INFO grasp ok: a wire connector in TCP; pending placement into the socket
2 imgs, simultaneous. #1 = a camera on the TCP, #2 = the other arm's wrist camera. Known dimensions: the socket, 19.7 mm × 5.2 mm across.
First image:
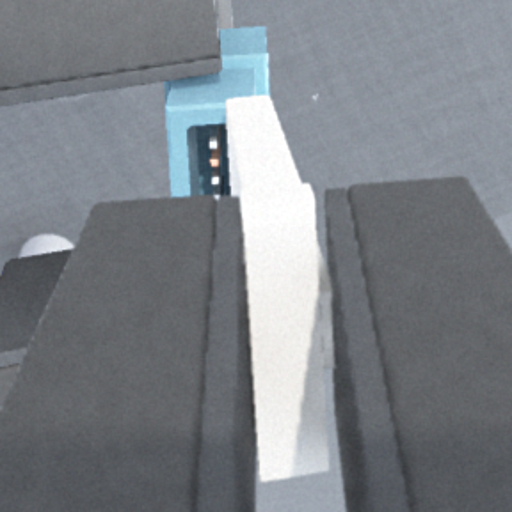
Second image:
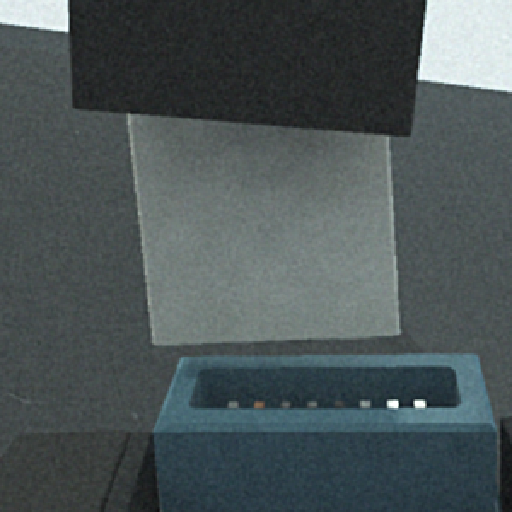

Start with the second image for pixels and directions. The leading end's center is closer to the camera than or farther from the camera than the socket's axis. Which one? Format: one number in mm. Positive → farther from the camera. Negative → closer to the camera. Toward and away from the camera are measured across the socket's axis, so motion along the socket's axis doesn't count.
4
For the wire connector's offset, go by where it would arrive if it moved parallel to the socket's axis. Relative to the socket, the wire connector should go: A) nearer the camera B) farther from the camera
A
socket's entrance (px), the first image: (216, 214)
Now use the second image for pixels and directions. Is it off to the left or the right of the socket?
left
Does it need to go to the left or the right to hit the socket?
right
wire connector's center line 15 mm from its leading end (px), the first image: (269, 262)
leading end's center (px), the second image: (277, 331)
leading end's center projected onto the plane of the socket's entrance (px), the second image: (279, 357)
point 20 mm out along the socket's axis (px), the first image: (204, 335)
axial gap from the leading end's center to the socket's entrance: 2 mm
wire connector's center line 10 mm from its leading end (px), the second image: (267, 208)
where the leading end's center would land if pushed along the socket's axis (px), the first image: (252, 177)
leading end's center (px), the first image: (252, 187)
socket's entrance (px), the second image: (324, 386)
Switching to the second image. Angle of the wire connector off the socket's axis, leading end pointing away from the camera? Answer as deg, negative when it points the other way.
-6
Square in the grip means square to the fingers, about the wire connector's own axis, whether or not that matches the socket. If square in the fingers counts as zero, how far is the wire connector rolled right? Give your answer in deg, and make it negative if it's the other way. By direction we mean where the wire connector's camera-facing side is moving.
0
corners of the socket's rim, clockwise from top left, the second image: (200, 367), (454, 366), (462, 408), (187, 409)
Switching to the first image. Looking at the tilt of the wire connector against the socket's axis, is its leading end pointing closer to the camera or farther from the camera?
farther
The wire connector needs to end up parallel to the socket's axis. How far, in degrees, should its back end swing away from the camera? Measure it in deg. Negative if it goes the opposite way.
3
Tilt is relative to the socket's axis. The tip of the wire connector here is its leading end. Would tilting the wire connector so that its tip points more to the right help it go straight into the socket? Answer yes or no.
yes
